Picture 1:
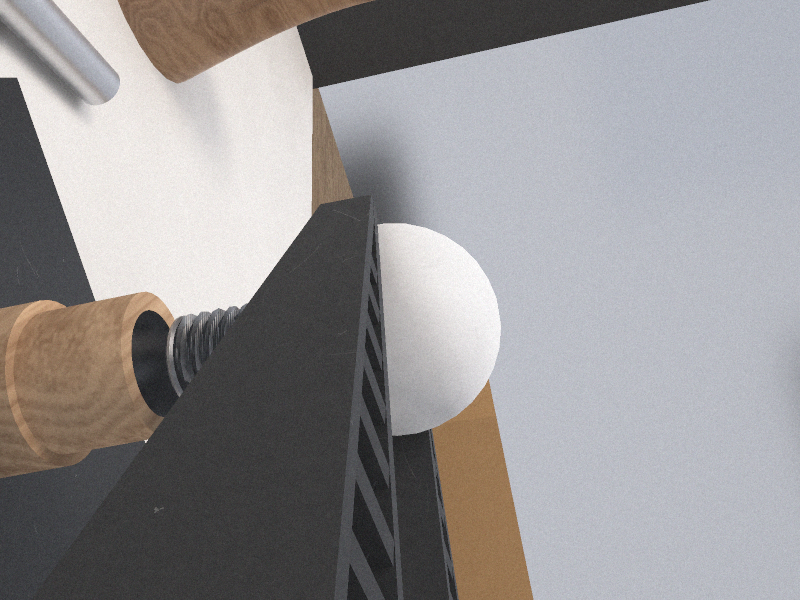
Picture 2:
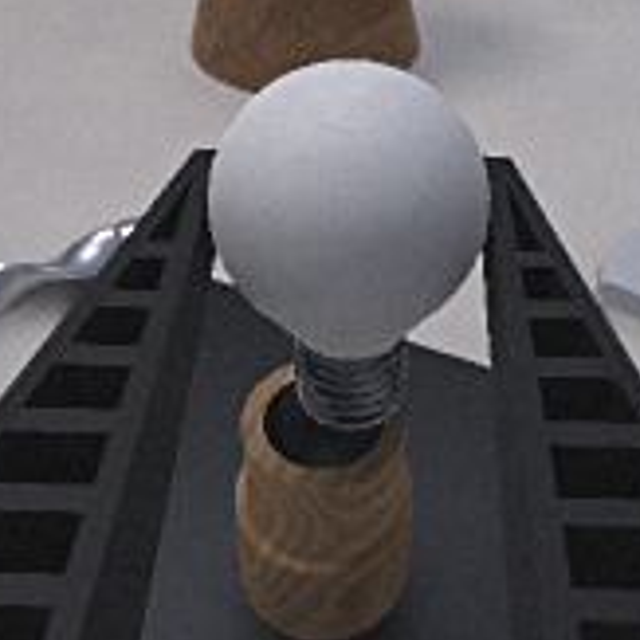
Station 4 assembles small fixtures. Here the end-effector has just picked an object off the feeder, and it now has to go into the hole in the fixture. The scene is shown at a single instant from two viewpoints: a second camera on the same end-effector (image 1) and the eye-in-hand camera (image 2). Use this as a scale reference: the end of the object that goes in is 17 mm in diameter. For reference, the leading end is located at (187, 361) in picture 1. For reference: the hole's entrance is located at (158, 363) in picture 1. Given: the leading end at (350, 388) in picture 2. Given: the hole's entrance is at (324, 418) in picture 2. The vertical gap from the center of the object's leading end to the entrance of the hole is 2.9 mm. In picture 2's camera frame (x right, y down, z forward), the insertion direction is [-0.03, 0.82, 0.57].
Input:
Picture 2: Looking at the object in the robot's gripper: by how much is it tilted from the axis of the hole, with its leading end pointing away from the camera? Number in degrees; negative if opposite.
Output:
4
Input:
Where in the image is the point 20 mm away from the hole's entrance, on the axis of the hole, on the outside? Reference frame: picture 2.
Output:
(324, 323)
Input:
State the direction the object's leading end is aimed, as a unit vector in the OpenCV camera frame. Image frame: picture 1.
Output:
[-0.97, 0.16, 0.15]
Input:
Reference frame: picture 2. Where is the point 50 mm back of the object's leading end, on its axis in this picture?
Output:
(348, 126)
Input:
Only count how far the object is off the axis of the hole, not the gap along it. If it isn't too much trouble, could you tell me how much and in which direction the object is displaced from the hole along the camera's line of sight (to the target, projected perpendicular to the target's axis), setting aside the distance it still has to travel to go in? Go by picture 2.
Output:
3 mm away from the camera
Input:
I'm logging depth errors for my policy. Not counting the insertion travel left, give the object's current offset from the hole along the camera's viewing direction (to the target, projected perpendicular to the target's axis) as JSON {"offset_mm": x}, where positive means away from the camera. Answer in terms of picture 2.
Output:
{"offset_mm": 3}
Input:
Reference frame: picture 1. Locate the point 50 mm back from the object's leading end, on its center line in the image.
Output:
(463, 317)
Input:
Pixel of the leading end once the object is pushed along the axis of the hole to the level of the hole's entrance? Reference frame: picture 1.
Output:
(171, 364)
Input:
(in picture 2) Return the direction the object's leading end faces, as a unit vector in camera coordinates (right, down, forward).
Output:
[-0.02, 0.78, 0.63]
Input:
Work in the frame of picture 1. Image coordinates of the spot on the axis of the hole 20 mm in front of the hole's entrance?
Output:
(269, 341)
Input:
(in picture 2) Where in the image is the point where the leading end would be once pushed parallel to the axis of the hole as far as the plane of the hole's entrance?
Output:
(350, 401)
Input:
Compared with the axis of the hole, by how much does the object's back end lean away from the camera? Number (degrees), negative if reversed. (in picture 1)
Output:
-4
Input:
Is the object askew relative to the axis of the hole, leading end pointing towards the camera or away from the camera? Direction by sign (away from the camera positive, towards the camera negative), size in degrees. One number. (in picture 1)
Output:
4
